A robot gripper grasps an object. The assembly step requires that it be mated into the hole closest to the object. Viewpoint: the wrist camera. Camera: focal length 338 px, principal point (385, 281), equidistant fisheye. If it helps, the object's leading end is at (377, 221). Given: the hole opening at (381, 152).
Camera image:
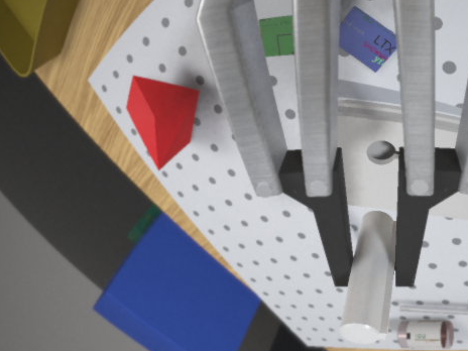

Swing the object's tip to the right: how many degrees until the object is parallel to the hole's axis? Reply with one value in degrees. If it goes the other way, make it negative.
-6

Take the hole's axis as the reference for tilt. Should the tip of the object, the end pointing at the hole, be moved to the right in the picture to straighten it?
No

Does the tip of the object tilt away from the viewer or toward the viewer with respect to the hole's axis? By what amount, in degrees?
away, 1 degree

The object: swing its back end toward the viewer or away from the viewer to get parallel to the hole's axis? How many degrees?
away, 1 degree

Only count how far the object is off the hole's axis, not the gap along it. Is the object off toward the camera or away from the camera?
away from the camera

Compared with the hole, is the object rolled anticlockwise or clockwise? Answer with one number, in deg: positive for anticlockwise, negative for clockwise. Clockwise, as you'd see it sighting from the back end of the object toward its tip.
9

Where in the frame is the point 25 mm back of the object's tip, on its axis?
(370, 268)

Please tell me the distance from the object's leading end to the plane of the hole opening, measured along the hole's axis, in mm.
44.4 mm

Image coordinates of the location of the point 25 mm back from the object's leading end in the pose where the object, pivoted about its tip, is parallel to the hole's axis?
(376, 269)

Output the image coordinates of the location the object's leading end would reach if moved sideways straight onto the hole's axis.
(380, 212)

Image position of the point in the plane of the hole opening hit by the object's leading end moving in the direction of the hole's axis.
(379, 161)
